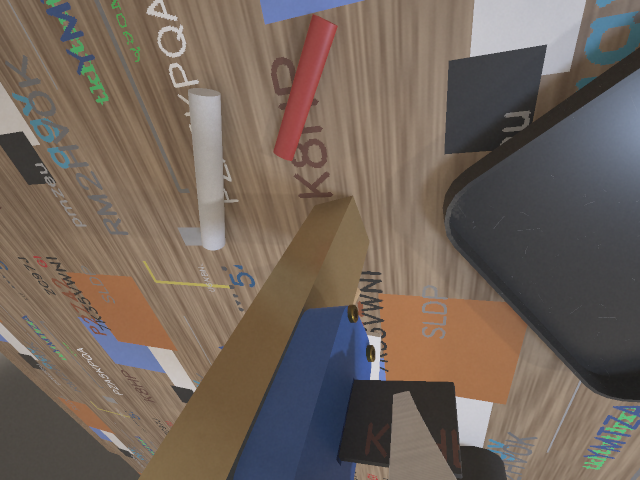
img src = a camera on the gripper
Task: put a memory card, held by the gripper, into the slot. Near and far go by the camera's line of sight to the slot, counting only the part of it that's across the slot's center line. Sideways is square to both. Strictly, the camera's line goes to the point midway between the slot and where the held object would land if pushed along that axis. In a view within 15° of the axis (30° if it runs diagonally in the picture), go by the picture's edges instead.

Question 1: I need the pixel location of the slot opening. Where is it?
x=347, y=417

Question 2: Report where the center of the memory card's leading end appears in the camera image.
x=347, y=416

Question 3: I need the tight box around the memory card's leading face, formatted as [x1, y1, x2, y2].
[338, 379, 355, 460]

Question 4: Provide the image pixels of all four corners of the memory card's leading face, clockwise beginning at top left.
x=353, y=379, x=355, y=383, x=340, y=460, x=338, y=456

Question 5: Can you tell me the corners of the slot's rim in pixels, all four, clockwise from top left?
x=353, y=377, x=356, y=383, x=340, y=466, x=336, y=459

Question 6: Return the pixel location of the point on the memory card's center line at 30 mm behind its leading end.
x=449, y=424

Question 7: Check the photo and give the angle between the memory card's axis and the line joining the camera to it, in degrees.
67°

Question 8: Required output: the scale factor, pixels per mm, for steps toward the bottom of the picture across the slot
3.7

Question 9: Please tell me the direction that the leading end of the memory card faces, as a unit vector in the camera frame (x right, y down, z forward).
[-0.89, 0.18, 0.43]

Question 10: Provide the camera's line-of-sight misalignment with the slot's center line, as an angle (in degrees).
67°

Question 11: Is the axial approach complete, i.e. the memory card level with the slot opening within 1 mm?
yes

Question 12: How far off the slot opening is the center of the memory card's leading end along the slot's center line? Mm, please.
0 mm

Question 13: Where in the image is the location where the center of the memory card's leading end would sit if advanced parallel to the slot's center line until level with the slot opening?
x=347, y=416

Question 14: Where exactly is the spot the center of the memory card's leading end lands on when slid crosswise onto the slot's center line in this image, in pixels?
x=348, y=417
